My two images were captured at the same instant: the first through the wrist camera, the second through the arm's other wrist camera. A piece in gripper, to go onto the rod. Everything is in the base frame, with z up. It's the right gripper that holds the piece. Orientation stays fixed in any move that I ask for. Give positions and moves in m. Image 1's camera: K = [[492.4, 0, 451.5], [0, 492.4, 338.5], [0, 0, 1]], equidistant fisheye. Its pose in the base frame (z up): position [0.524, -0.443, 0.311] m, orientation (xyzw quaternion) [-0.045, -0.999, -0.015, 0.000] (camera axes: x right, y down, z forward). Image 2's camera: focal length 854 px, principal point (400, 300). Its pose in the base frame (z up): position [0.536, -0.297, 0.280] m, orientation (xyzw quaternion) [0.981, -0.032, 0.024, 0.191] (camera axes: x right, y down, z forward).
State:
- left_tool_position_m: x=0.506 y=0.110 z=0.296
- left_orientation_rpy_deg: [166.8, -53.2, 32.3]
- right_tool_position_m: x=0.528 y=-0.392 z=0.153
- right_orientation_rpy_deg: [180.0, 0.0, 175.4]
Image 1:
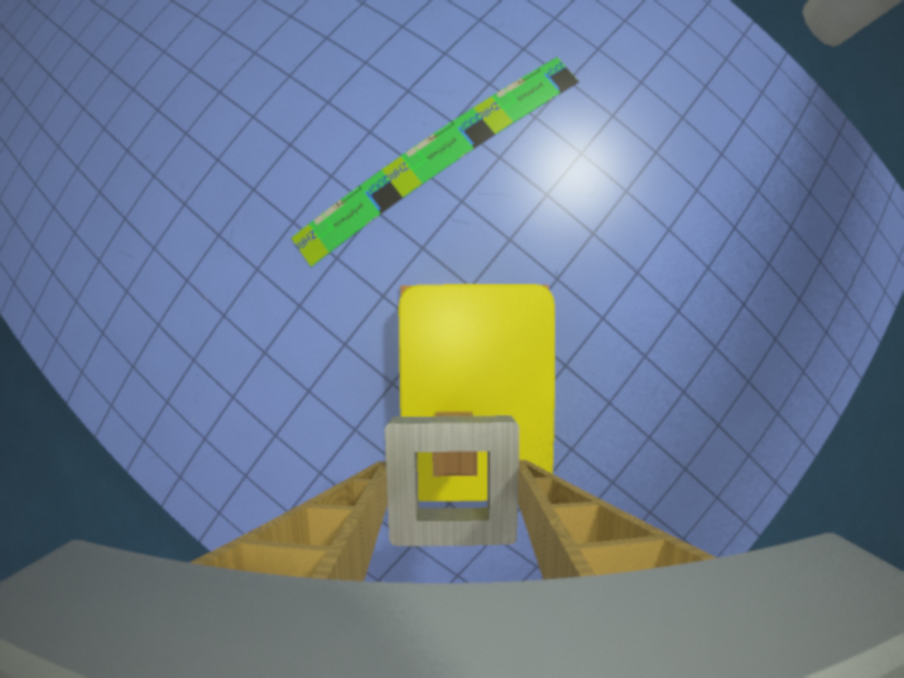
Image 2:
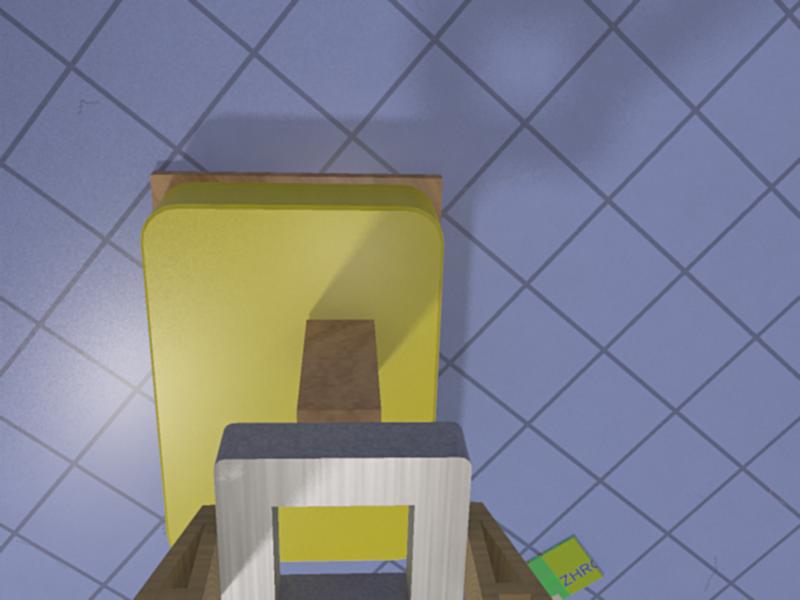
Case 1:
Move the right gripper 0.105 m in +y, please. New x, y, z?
x=0.528 y=-0.287 z=0.153
